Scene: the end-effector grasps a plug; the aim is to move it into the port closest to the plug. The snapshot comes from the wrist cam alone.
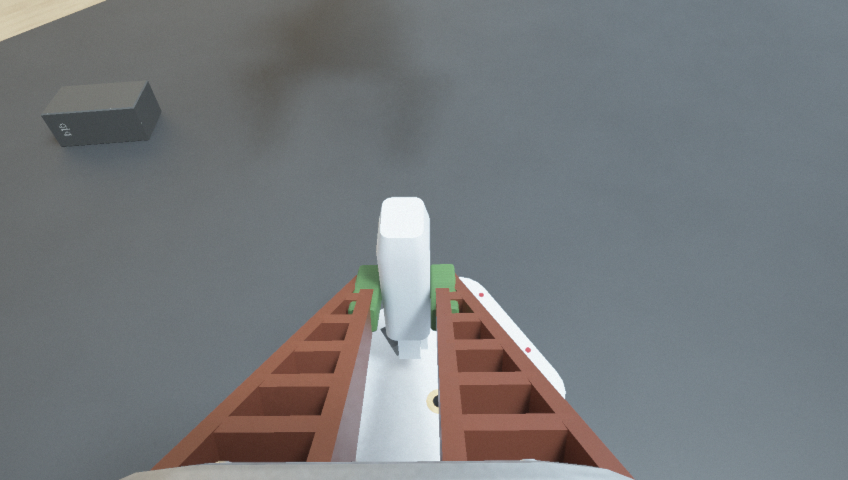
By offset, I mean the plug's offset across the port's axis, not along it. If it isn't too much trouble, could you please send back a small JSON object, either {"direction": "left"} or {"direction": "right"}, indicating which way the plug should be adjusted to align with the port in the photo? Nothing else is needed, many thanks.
{"direction": "left"}
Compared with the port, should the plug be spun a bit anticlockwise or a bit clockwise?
anticlockwise
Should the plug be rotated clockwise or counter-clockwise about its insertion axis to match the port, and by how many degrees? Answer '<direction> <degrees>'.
counter-clockwise 31
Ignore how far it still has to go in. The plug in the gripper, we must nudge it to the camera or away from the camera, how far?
Away from the camera, 7.0 mm.
